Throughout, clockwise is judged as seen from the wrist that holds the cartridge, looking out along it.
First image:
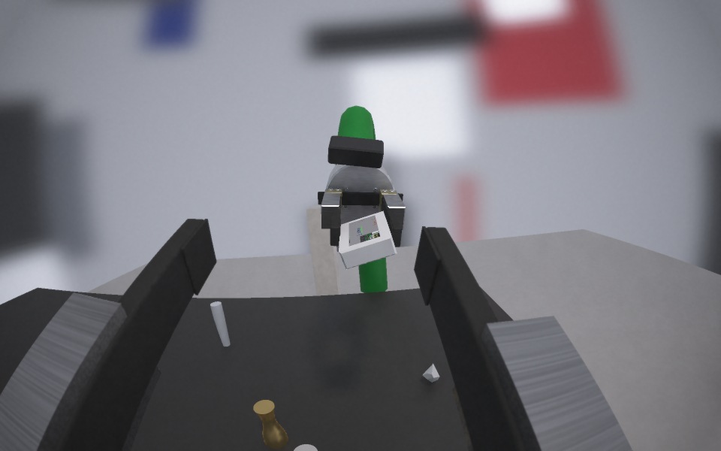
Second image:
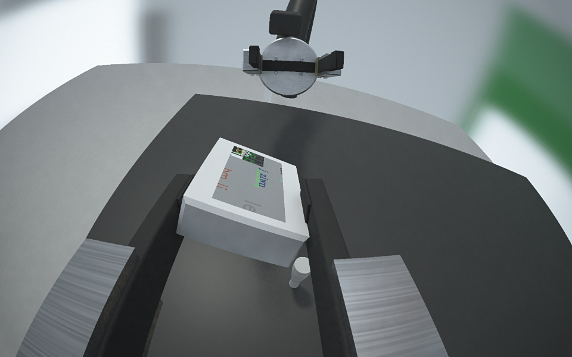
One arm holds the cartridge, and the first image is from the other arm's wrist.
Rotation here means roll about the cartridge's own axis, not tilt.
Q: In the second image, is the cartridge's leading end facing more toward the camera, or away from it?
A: Away
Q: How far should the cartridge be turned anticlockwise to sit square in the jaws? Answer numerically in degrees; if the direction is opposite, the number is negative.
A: 20
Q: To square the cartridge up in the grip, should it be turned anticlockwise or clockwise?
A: Anticlockwise
